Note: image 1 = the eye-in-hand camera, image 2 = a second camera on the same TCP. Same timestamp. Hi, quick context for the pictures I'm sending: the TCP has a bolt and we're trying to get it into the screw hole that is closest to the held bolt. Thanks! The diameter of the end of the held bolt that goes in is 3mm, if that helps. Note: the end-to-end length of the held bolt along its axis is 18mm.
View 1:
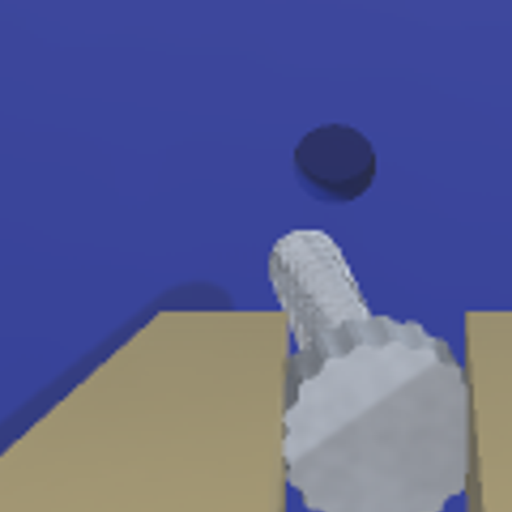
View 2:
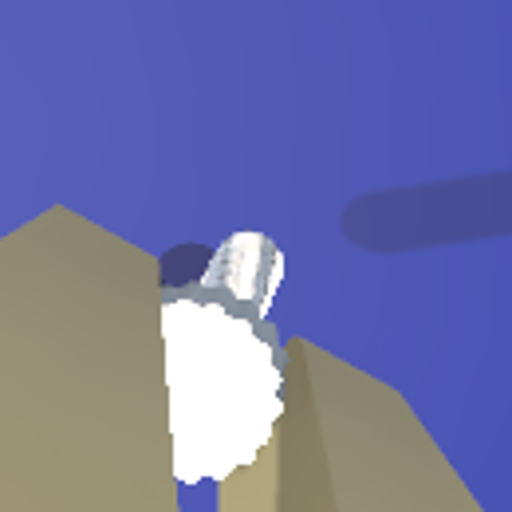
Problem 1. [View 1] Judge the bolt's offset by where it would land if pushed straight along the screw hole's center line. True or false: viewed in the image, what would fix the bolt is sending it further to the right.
True

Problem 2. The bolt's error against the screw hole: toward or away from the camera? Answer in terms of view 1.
Away

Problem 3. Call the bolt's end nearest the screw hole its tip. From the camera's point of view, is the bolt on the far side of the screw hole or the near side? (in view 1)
The far side

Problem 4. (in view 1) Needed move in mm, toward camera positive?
3 mm

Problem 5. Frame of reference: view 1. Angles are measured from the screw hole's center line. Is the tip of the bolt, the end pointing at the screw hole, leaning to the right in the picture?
No

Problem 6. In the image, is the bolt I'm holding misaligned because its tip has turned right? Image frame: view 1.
No
